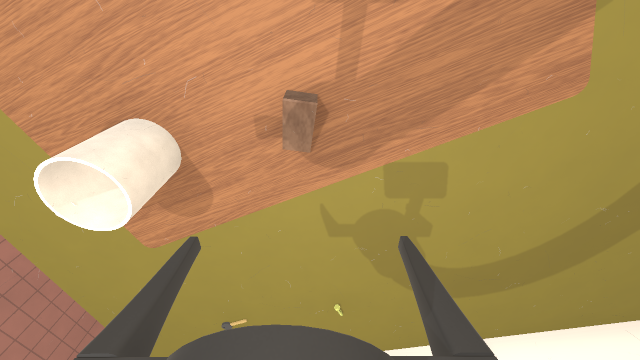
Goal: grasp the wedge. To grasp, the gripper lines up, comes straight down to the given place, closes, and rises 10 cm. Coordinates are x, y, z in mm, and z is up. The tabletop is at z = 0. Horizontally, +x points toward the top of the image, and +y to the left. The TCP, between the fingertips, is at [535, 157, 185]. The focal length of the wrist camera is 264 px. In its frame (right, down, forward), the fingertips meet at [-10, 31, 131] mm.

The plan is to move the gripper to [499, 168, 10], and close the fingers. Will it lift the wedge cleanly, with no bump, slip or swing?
No

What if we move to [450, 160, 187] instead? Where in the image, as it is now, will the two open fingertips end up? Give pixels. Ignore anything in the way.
[223, 339] and [375, 339]

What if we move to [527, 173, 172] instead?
[182, 235] and [362, 235]
